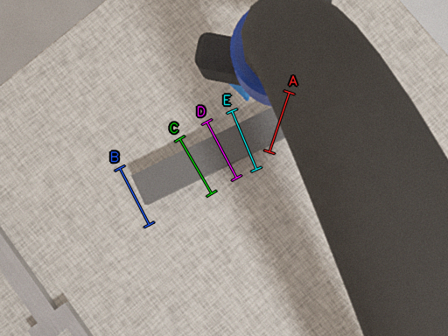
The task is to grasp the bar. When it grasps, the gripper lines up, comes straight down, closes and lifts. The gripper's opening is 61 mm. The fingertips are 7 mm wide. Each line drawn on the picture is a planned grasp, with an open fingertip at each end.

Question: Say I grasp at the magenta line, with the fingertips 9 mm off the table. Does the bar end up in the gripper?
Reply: Yes.
